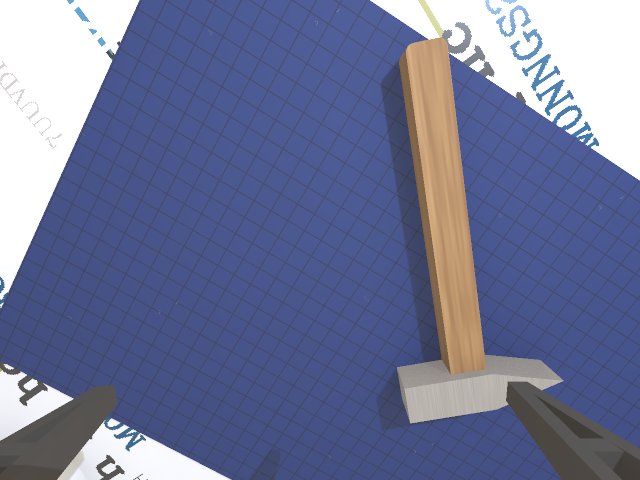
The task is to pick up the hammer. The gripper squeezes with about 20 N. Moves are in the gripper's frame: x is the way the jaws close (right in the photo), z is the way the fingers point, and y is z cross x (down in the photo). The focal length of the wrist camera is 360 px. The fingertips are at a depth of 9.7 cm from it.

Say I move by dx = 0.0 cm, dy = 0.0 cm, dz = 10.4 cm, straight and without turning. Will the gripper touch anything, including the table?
No

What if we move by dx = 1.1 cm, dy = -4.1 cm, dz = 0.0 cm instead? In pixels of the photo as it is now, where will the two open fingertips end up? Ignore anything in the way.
(137, 247) and (564, 239)

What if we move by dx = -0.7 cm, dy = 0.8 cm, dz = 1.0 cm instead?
(116, 399) and (464, 395)
